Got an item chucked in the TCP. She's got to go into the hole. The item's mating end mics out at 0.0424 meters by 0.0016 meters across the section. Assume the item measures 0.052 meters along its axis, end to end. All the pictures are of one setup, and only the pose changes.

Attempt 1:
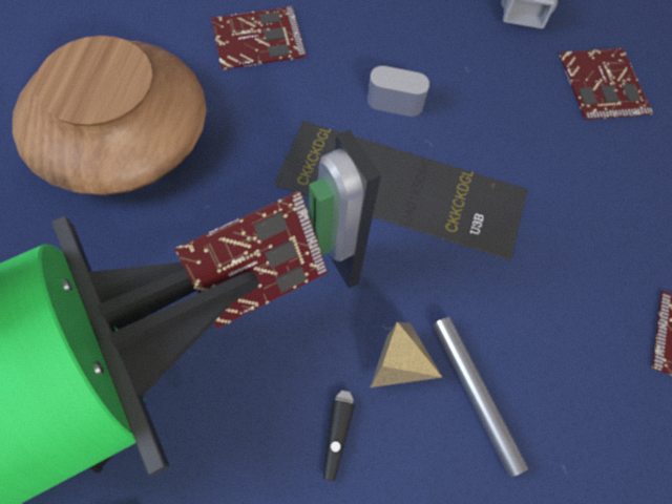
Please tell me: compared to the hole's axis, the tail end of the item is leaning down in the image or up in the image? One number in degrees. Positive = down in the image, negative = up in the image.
0
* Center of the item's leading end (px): (314, 234)
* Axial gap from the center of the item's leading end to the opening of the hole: 1 mm

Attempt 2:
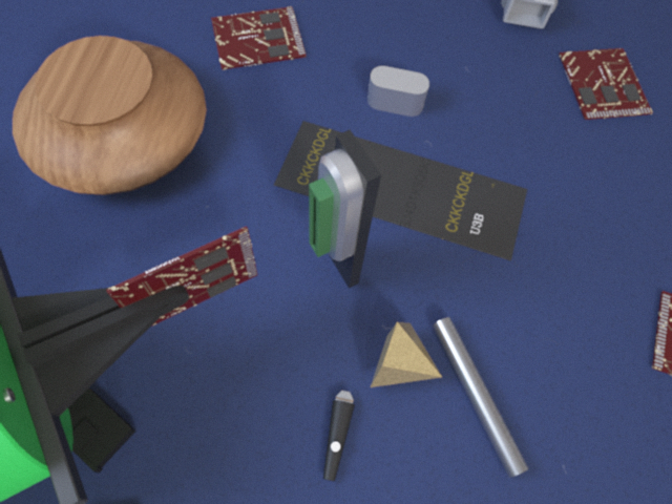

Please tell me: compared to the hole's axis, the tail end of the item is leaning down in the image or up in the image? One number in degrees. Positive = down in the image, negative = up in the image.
0
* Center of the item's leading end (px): (252, 252)
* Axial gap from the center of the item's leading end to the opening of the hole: 27 mm

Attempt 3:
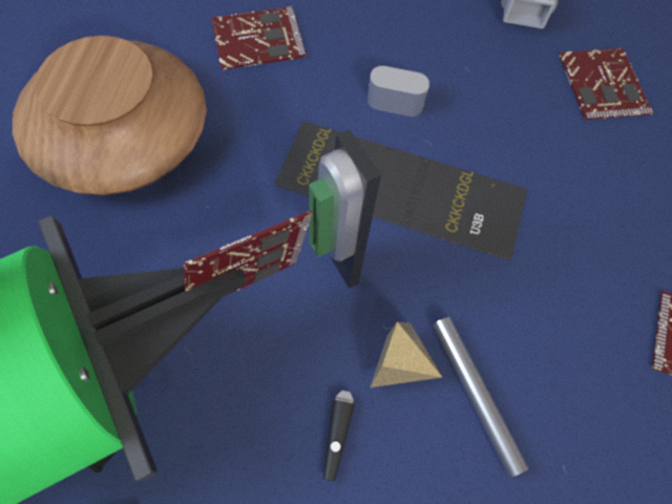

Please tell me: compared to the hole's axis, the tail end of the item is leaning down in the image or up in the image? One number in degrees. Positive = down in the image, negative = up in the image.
-2
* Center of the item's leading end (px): (303, 239)
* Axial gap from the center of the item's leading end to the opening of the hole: 5 mm

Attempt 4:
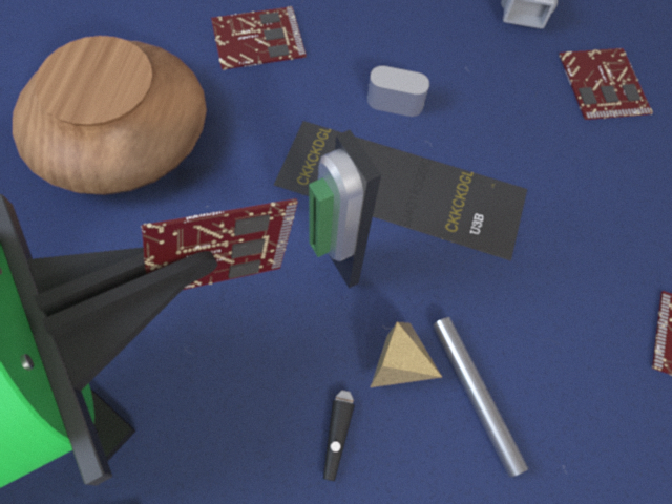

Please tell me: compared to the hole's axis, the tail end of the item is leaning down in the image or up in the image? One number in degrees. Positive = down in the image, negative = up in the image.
-13
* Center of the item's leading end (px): (288, 236)
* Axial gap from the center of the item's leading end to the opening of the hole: 14 mm

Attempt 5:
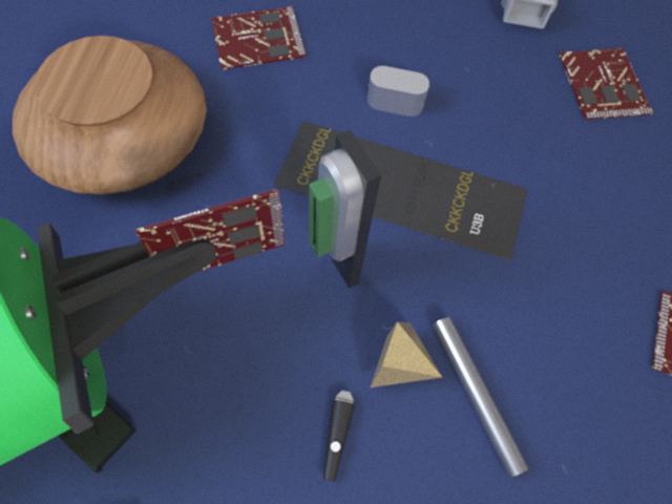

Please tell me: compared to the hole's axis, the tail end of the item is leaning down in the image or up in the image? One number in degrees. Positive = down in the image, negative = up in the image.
-8
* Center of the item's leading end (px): (281, 219)
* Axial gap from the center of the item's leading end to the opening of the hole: 11 mm

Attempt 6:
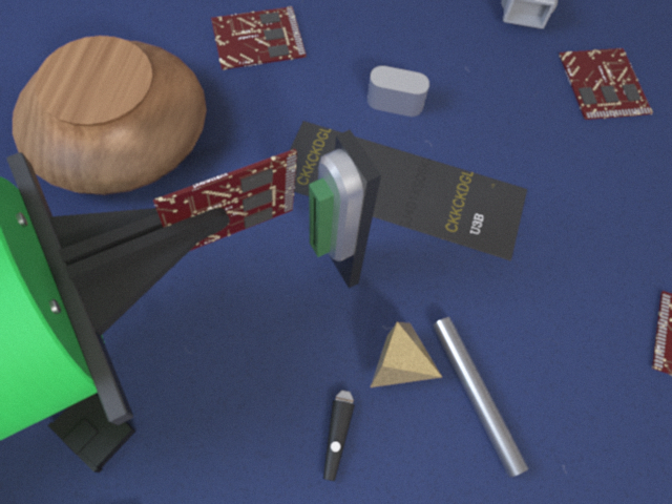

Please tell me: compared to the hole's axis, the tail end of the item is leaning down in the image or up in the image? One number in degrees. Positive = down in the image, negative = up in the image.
-3
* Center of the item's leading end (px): (294, 182)
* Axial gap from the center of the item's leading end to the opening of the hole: 2 mm

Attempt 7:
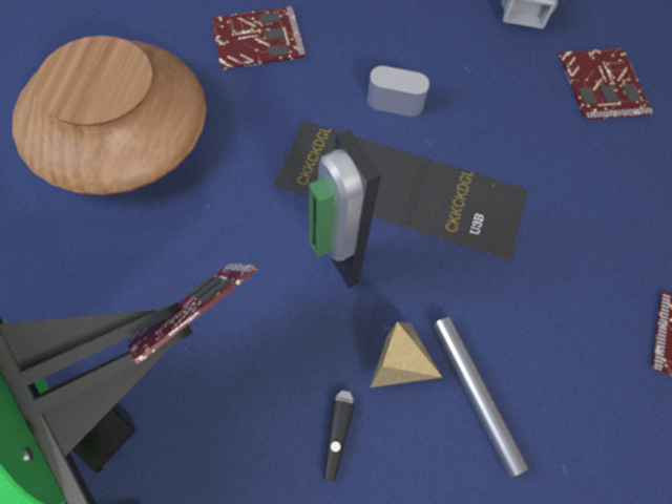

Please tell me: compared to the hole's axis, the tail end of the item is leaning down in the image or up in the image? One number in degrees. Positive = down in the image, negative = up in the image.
12
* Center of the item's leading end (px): (243, 265)
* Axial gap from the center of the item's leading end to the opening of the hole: 33 mm

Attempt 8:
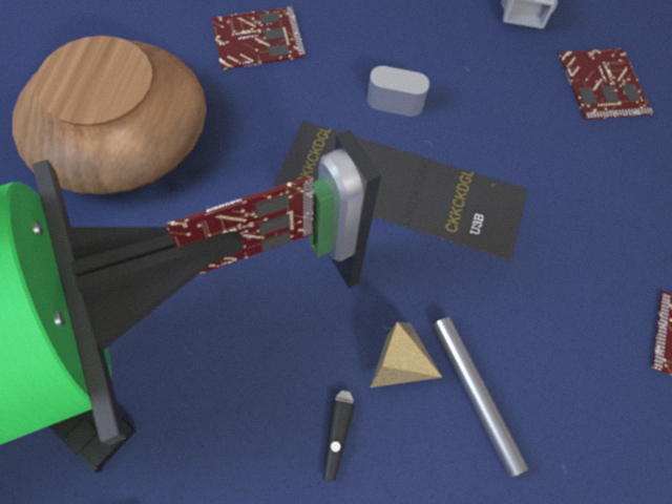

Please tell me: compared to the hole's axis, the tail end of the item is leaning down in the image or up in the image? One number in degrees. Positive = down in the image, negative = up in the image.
-6
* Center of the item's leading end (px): (312, 207)
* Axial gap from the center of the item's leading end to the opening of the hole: 1 mm
